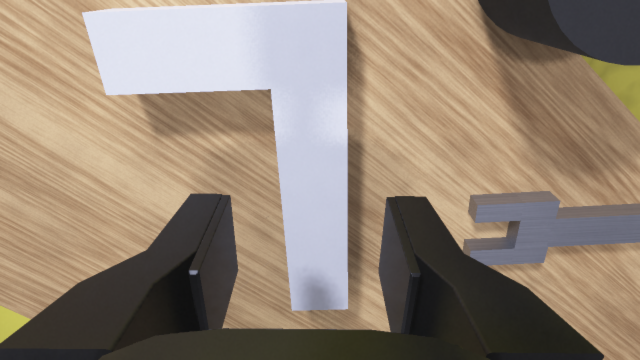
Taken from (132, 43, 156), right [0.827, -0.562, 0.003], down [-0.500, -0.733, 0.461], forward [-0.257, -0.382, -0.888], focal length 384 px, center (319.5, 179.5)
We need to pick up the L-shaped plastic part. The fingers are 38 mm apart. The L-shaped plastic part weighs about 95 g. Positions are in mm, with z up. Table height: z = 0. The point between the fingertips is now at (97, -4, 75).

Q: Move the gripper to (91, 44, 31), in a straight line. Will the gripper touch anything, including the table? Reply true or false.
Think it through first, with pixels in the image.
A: Path of the gripper's tip: (308, 234) to (210, 59)
Height above the table: 75 mm to 31 mm
Nothing is in the way.
Answer: false

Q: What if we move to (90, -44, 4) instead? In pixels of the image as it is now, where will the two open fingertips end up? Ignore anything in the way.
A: (309, 210) and (390, 211)

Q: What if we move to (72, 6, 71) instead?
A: (144, 241) and (282, 243)

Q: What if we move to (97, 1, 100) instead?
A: (192, 294) and (388, 296)

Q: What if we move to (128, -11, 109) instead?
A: (367, 292) and (595, 294)
